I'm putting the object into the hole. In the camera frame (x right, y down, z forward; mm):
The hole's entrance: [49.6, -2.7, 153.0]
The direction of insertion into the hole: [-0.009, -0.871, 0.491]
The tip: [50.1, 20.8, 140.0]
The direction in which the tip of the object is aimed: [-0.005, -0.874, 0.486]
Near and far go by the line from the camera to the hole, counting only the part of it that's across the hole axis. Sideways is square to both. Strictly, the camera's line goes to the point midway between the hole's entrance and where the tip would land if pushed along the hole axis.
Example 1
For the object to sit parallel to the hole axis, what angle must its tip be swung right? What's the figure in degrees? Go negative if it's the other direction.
0
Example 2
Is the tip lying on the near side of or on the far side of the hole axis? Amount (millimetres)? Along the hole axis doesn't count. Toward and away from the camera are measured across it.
Far side, 0.3 mm
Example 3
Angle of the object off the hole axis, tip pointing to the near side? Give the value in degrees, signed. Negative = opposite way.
0
